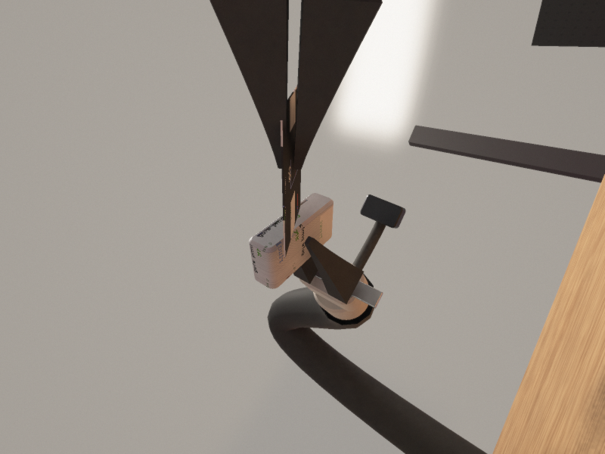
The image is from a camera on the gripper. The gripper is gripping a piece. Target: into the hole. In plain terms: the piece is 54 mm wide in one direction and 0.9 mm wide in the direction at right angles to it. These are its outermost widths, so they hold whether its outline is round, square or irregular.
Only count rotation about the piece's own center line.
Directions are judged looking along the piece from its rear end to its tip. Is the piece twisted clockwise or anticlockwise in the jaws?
clockwise
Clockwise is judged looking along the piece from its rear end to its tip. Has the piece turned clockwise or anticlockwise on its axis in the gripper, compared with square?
clockwise
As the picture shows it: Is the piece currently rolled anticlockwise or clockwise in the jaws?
clockwise
